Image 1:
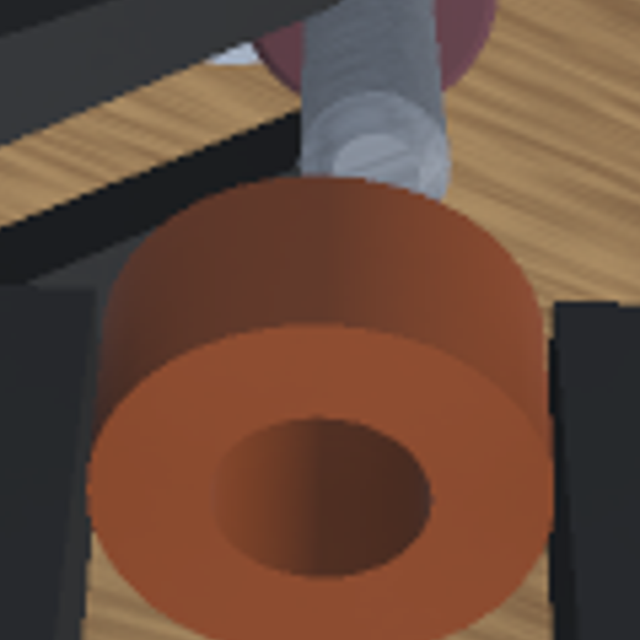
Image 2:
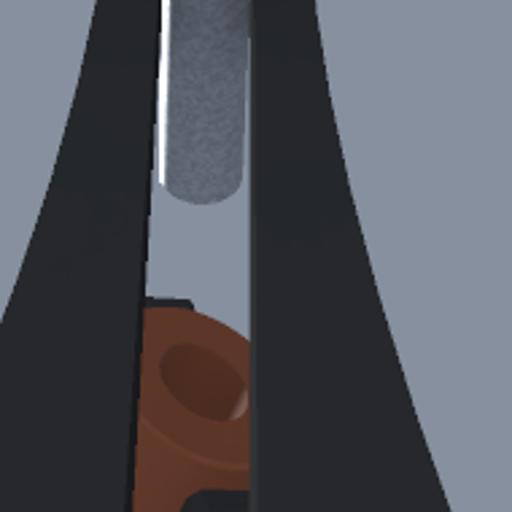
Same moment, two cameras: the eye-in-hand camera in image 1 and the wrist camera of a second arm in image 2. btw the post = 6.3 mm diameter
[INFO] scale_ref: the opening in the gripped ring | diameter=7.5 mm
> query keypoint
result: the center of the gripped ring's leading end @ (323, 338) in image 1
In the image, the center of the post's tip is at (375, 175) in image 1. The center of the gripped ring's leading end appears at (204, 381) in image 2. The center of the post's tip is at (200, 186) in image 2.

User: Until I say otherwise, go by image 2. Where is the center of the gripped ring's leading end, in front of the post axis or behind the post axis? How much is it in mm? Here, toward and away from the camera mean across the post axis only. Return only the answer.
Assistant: In front, 2.0 mm
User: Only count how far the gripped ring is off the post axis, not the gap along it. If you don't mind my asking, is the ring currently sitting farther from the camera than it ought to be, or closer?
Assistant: closer
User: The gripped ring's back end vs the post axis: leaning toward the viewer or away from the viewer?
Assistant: Toward
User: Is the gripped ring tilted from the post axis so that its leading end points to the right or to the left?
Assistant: Right
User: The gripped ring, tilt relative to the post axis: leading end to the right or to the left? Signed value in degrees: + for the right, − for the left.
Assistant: +21
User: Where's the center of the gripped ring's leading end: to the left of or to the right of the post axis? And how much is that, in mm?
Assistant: Right, 0.7 mm
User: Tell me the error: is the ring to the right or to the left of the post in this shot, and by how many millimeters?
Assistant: To the right, 0.7 millimeters
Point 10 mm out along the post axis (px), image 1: (379, 262)
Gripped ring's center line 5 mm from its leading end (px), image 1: (321, 444)
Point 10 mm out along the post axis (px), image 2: (197, 287)
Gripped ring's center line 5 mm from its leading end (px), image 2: (179, 431)
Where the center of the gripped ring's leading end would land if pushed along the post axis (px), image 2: (209, 207)
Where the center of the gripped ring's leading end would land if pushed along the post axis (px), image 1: (324, 176)
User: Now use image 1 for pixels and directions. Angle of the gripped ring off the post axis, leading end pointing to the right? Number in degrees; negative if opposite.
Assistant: +1
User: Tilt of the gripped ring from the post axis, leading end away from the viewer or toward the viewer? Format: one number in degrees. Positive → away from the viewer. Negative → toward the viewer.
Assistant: -23
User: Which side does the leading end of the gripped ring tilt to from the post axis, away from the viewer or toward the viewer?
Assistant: Toward
